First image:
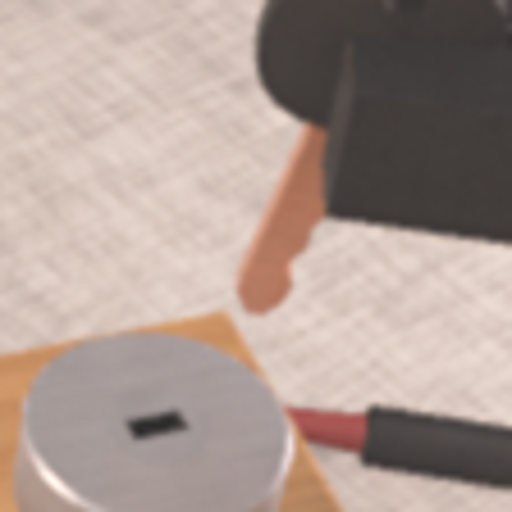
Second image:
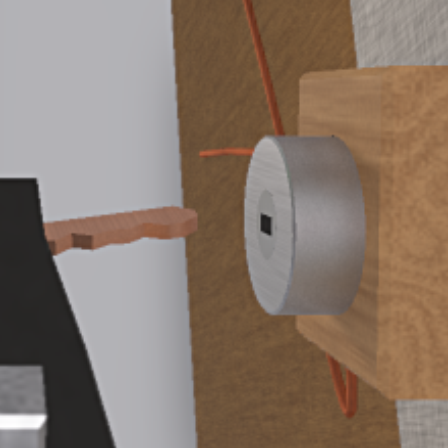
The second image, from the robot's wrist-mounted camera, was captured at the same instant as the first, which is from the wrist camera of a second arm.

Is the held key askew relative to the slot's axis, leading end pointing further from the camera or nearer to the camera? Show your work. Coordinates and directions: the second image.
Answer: If it were straight, the held key would be seen about 78° from end-on
It's seen about 72° from end-on
Its back end leans 78 - 72 = 6° nearer to the camera, so its leading end points further from the camera
=> Further

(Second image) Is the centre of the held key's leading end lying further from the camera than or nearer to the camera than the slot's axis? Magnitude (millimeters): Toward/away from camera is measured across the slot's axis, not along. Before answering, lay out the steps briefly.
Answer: The second image: leading end at [195, 219], slot at [266, 224]
The first image: leading end at [254, 306], slot at [157, 425]
Let g be the gap along the axis, d the offset away from the second image's camera, and s the offset downward in the second image
s ≈ -0.8 mm
In the second image it looks 11.4 mm out along the axis: 0.96 g + 0.27 d = 11.4
In the first image it looks 8.4 mm across the axis (right is positive): -0.8 d + 0.6 s = 8.4
Solving: g = 15.0 mm, d = -11.1 mm
=> Nearer, 11.1 mm

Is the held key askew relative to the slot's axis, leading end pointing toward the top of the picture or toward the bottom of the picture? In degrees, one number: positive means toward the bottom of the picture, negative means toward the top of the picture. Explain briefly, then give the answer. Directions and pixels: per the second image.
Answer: Leading end at [195, 219]
20 mm back along its center line: [79, 235]
If it were straight, that would be at [76, 219]
The difference has a component of 15.5 px toward the bottom of the picture
At about 6.07 px/mm, that's 15.5 / 6.07 = 2.6 mm
Its back end leans asin(2.6 / 20) = 7° that way, so its leading end points toward the top of the picture
=> -7

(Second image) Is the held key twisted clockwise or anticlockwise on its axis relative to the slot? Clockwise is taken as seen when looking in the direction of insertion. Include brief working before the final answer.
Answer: Across its leading end, its midline runs from [195, 227] to [196, 212]
Matched to the slot, that would run from [196, 228] to [194, 211]
So it's rolled about 22° clockwise
=> Clockwise
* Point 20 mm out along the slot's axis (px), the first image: [179, 304]
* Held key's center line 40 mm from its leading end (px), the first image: [370, 60]
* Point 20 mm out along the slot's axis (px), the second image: [154, 224]
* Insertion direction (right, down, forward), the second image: [1.00, 0.00, 0.00]
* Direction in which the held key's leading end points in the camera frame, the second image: [0.99, -0.12, 0.12]
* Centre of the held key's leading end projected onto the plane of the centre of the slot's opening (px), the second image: [284, 219]
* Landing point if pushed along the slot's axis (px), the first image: [235, 394]

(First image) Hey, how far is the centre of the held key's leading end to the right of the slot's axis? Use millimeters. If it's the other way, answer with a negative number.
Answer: 8.2

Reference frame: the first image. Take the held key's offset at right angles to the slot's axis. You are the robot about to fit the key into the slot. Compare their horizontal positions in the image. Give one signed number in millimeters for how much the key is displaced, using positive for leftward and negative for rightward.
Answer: -8.2 mm

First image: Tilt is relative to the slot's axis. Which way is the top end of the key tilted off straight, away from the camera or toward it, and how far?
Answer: Toward the camera, 2 degrees

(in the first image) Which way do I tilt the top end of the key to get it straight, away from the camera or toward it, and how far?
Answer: Away from the camera, 2 degrees
